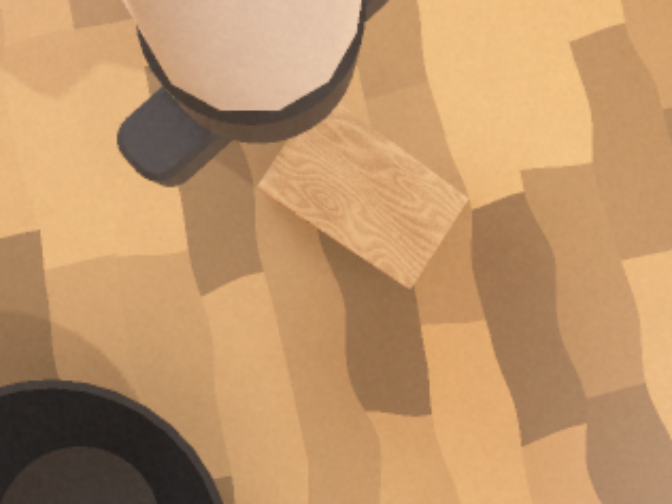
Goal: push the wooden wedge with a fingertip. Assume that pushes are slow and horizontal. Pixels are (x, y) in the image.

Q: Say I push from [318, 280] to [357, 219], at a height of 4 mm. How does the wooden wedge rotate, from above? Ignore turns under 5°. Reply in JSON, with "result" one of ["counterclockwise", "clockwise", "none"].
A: {"result": "counterclockwise"}
